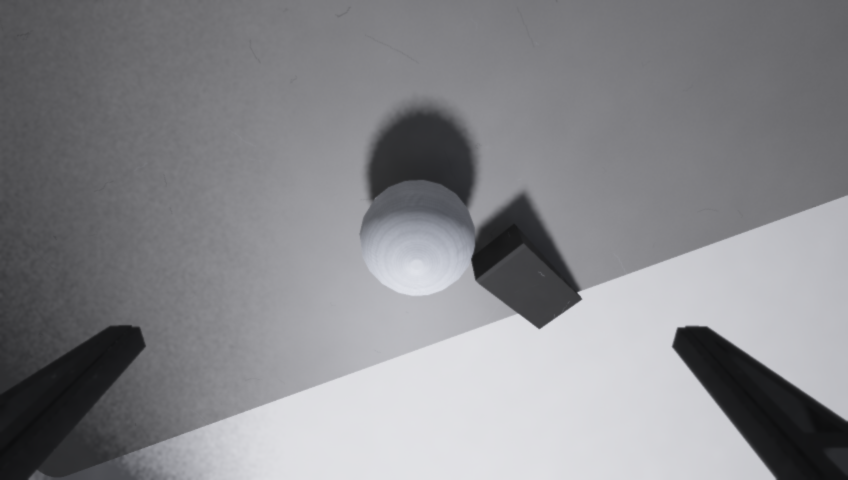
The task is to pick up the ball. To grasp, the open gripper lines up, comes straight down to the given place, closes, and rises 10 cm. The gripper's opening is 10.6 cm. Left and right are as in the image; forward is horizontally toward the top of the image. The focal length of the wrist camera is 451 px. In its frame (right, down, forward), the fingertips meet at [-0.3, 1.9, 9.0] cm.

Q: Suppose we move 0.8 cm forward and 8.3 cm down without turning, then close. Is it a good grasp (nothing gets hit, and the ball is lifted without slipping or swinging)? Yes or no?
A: No

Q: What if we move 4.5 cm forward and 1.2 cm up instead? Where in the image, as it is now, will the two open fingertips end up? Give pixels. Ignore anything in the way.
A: [10, 118] and [792, 119]

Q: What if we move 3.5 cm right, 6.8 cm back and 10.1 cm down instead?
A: [379, 323] and [607, 323]

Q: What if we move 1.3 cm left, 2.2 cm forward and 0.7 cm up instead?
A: [7, 255] and [647, 256]
